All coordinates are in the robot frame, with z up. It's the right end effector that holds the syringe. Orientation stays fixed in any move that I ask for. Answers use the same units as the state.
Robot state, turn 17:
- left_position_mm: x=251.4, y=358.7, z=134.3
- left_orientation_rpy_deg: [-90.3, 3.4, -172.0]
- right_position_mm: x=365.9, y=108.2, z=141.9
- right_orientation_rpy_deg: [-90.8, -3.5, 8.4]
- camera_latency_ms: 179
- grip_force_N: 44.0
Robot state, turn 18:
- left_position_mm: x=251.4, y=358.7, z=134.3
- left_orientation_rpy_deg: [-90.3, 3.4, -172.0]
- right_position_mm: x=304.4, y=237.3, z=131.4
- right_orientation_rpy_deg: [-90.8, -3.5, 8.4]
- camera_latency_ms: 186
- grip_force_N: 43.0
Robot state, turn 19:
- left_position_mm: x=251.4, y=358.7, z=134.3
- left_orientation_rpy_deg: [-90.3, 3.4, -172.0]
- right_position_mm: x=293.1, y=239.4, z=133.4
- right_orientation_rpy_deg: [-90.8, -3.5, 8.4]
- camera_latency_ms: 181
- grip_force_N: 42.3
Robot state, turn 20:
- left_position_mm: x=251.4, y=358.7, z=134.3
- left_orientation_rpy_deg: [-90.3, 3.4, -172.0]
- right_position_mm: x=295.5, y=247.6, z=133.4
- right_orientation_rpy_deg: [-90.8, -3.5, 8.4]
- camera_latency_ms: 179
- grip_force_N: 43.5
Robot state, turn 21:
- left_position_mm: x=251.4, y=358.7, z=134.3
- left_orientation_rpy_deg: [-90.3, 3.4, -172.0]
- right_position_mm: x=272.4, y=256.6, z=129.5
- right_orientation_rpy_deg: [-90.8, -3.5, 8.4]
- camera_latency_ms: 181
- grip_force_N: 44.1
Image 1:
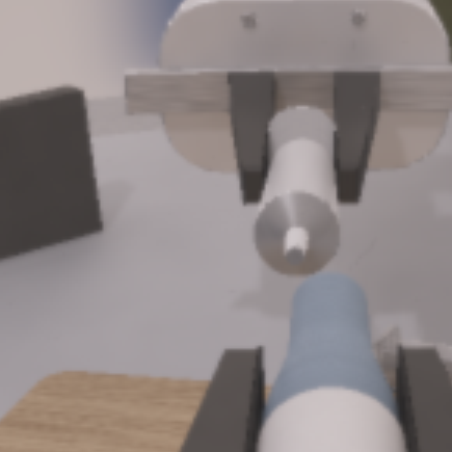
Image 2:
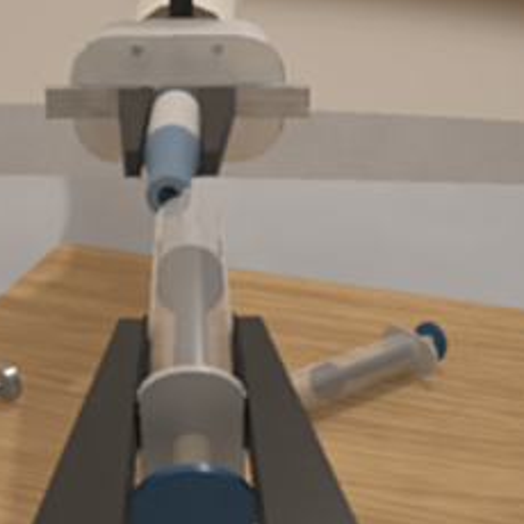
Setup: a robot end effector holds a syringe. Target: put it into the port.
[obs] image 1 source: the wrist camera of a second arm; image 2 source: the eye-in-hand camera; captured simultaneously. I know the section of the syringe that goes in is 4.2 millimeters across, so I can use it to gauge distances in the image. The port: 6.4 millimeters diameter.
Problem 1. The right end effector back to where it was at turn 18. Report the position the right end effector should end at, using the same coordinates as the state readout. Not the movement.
x=304.4, y=237.3, z=131.4
